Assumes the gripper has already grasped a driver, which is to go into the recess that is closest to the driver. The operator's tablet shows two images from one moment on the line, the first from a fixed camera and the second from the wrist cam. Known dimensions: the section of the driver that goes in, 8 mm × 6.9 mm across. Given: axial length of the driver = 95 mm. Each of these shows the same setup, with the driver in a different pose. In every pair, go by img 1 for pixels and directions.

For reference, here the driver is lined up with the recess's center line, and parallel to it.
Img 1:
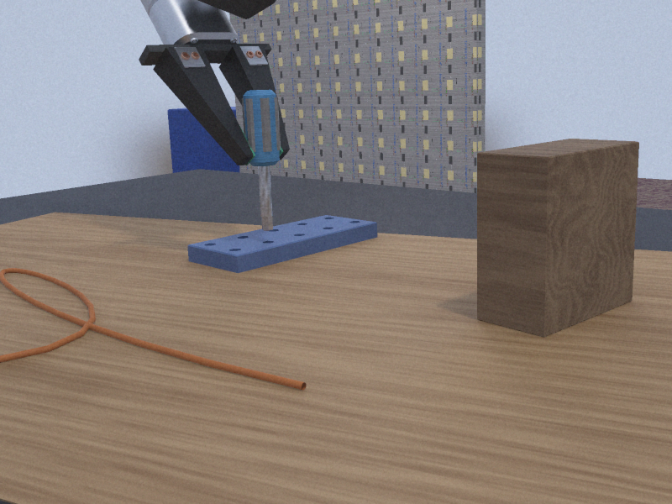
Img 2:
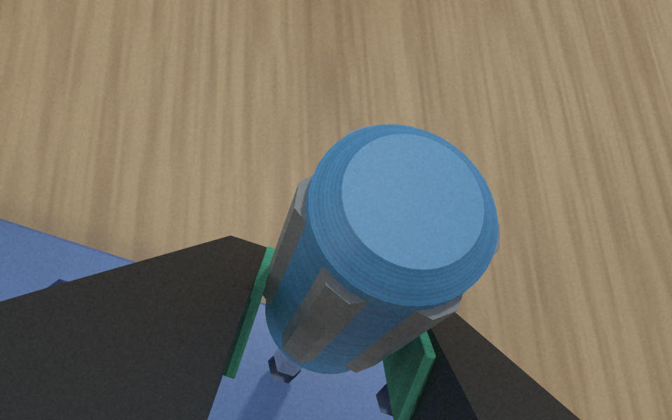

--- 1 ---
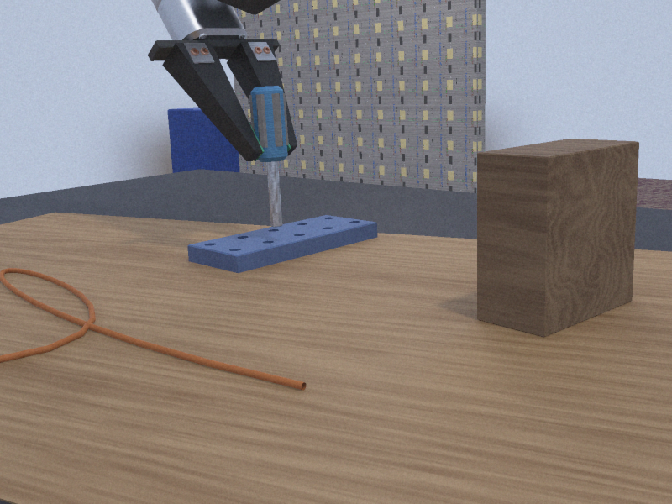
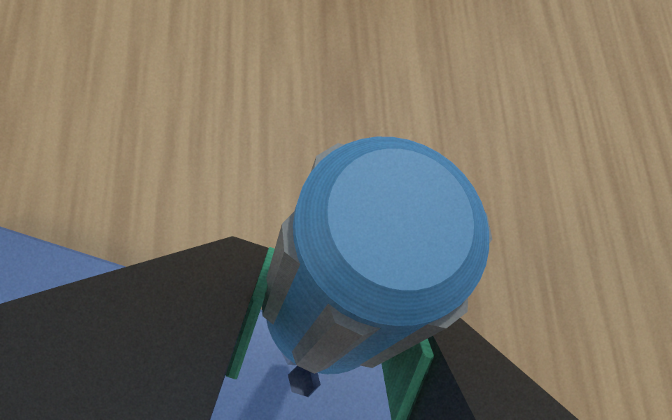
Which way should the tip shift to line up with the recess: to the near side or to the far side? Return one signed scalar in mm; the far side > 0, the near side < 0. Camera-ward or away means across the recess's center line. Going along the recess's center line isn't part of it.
0
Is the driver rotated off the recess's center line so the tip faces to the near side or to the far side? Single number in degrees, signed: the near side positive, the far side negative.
2
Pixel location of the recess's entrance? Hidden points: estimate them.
(268, 242)
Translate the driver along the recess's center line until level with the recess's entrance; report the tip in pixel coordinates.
(277, 241)
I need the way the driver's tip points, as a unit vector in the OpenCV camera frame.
[0.06, 0.98, 0.18]

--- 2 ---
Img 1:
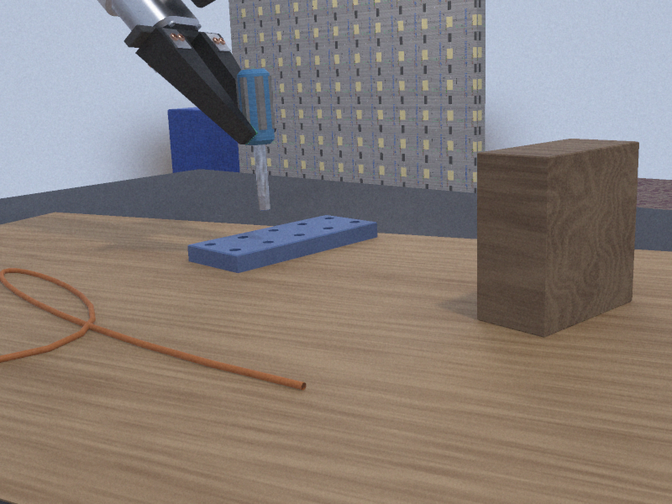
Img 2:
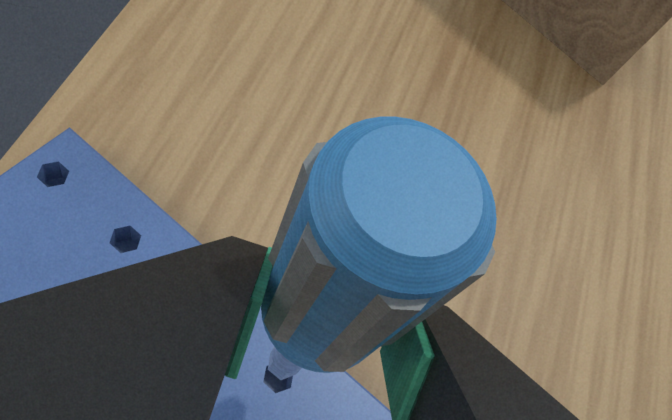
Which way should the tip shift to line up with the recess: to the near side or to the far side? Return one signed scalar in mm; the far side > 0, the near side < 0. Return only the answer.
-3
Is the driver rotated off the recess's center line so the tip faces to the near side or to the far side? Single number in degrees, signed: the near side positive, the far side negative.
2
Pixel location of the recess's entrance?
(268, 242)
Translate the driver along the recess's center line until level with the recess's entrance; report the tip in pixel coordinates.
(266, 241)
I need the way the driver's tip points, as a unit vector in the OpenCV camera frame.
[0.07, 0.98, 0.19]

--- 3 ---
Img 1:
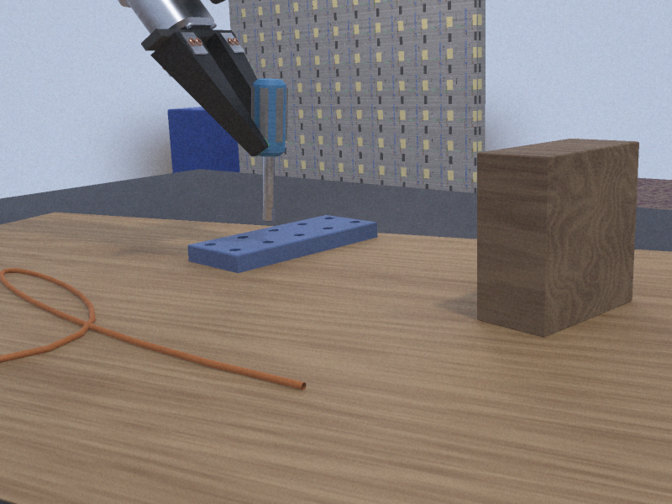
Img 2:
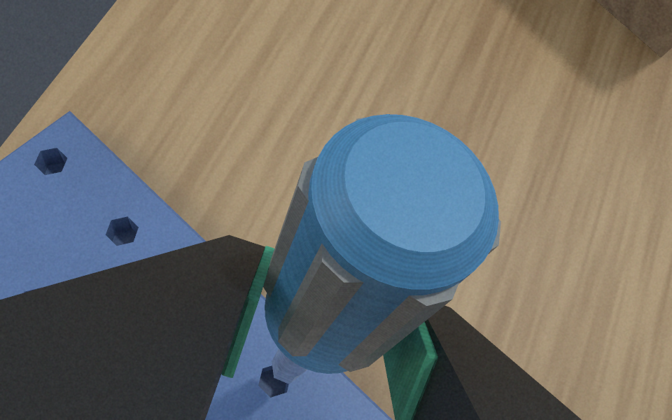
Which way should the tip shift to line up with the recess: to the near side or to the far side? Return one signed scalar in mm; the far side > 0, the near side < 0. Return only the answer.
2
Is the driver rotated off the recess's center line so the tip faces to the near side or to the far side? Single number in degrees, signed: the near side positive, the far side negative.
-3
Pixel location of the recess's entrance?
(268, 242)
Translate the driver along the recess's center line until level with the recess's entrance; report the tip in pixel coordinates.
(269, 242)
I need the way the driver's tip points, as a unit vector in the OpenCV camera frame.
[-0.03, 0.96, 0.27]

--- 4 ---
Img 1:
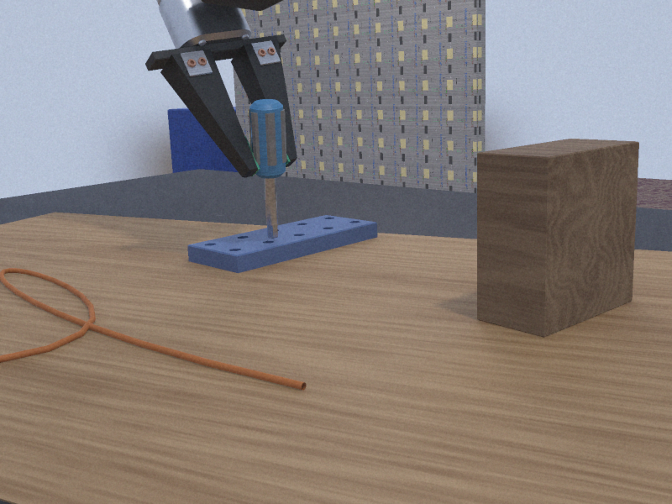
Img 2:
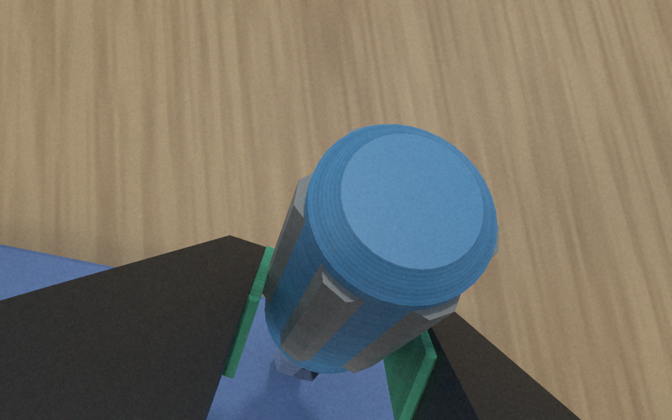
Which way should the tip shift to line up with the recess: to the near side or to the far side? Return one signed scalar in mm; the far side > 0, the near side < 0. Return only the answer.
-3
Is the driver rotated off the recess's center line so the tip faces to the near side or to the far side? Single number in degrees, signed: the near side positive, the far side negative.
-11
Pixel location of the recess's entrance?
(268, 242)
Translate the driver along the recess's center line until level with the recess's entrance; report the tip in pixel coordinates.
(273, 240)
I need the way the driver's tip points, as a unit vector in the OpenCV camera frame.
[0.01, 0.92, 0.40]
